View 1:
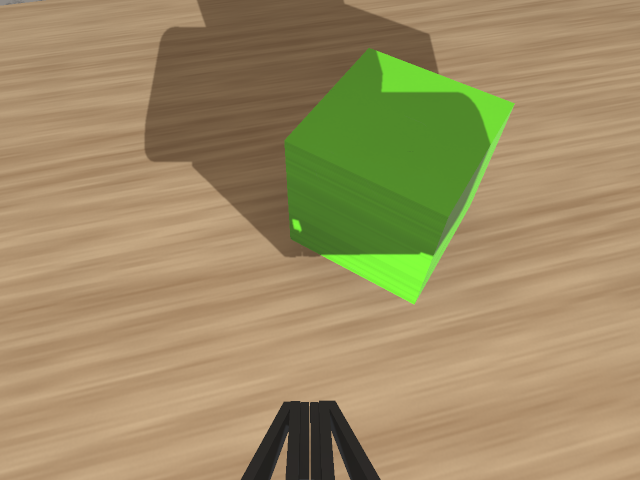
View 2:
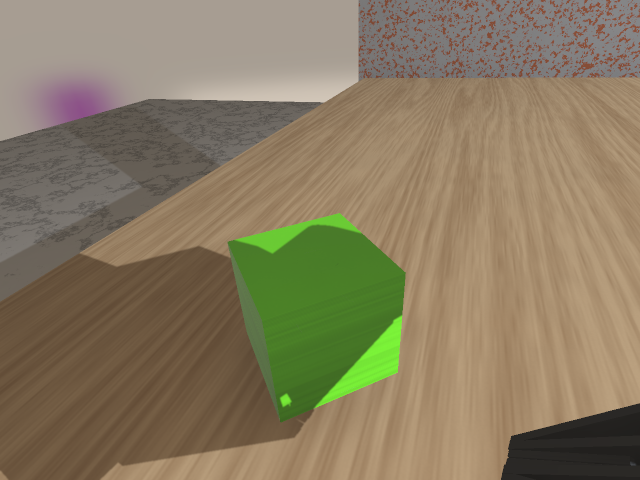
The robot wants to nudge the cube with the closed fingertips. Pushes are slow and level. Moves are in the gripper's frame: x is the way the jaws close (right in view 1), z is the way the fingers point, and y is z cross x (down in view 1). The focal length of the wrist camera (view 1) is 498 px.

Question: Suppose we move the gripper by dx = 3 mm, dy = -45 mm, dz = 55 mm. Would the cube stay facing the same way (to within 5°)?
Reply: No.

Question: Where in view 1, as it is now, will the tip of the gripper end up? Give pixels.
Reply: (317, 173)

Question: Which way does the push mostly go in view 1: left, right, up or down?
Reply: up

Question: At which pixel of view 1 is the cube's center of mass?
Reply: (391, 177)

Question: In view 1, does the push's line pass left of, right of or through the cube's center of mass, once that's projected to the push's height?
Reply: Left of it
